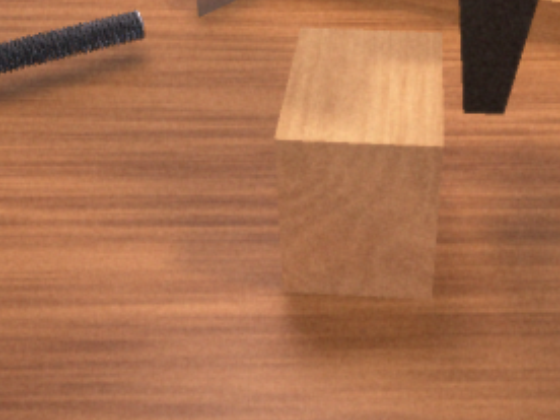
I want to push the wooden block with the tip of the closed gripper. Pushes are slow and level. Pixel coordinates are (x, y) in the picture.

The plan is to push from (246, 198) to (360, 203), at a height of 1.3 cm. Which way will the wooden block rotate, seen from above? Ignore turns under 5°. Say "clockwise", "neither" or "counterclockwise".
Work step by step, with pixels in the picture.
In the picture, it goes mostly right.
The center of mass is at (364, 159). Projected to the push's height, it's at (363, 203).
The push's line passes through the center of mass.
Pushing right, through the center of mass, slides it with almost no turn.
Answer: neither
